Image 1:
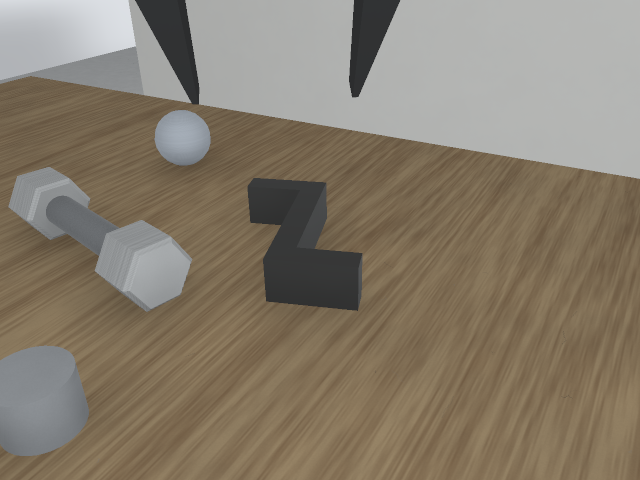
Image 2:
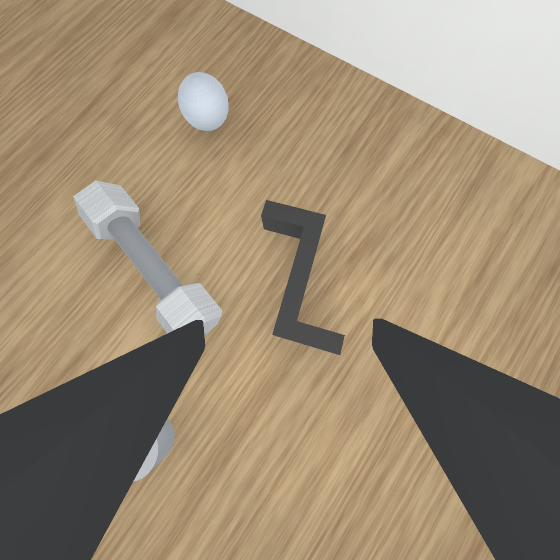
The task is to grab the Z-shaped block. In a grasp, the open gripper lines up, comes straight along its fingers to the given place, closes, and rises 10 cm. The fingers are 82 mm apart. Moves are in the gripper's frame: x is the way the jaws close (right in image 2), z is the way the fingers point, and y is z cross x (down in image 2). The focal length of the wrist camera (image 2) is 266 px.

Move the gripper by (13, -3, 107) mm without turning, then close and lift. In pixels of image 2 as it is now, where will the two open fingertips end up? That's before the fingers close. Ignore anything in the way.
(254, 281) and (348, 280)

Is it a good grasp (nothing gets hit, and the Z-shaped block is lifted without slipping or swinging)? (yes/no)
no
